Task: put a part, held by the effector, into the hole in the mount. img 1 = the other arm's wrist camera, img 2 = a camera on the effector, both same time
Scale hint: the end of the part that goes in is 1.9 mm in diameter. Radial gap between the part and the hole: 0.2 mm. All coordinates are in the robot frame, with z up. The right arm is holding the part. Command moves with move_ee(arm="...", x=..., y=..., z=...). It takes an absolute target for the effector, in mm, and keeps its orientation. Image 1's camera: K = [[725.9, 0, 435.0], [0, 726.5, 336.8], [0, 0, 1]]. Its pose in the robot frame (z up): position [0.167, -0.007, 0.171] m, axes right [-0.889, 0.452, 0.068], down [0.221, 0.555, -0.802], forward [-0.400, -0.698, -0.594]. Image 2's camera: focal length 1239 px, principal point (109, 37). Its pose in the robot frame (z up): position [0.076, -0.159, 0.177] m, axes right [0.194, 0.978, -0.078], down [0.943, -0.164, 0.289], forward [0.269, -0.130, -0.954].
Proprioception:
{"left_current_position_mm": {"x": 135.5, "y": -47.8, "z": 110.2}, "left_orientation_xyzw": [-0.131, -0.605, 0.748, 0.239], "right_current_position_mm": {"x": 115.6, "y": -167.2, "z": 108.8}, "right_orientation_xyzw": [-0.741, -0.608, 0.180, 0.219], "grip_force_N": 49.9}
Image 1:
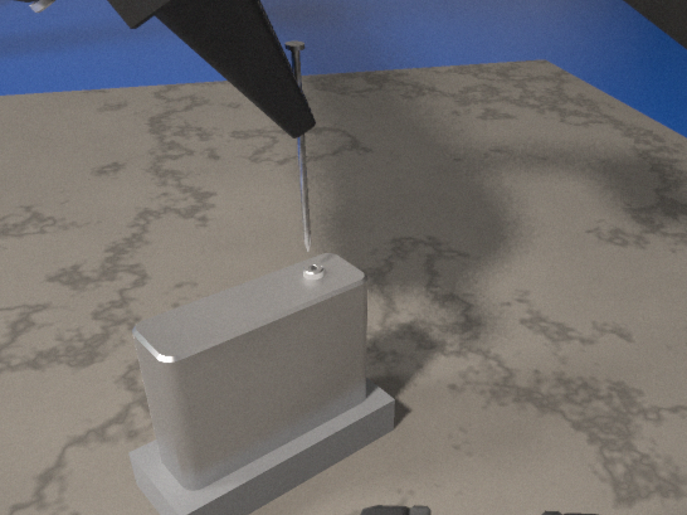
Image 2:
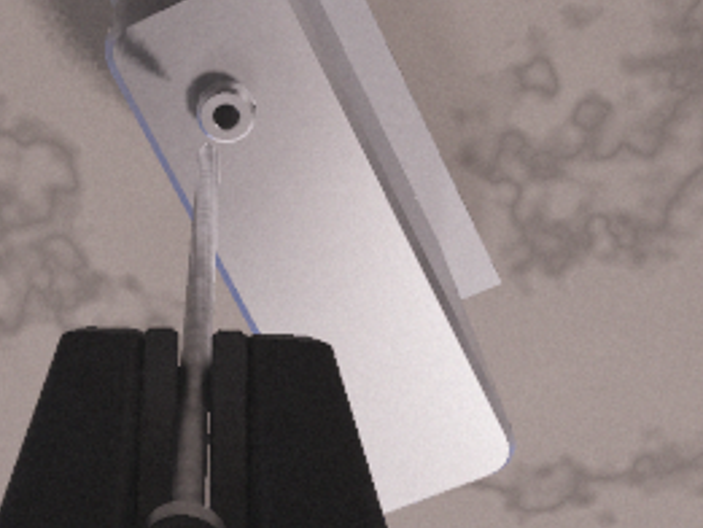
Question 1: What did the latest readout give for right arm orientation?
[-0.741, -0.608, 0.180, 0.219]
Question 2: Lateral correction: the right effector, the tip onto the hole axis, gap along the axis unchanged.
move_ee(arm="right", x=114.9, y=-165.5, z=108.8)
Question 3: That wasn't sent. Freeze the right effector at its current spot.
move_ee(arm="right", x=115.6, y=-167.2, z=108.8)
